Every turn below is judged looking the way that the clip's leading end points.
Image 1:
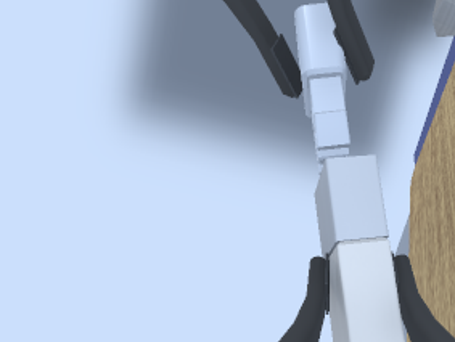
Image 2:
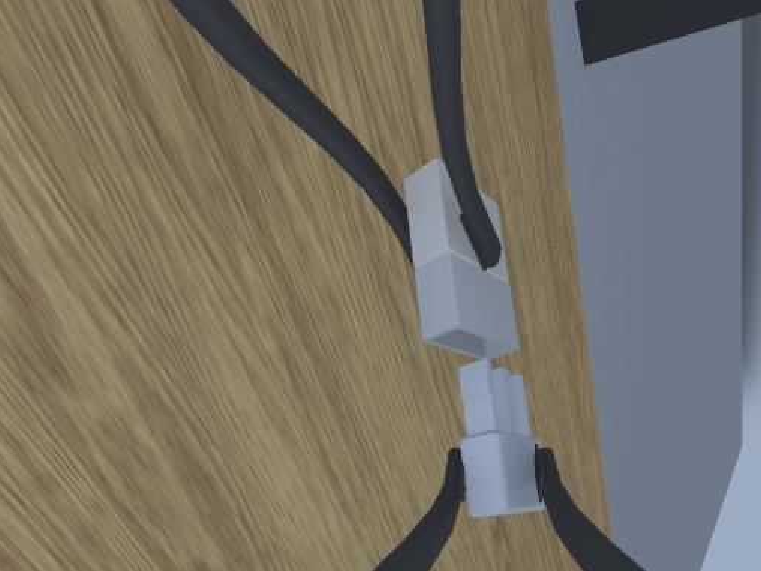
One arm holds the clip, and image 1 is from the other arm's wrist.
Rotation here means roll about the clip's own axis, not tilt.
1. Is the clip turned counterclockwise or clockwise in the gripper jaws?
Counterclockwise

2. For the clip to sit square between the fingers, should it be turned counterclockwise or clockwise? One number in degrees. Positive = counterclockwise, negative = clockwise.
-29
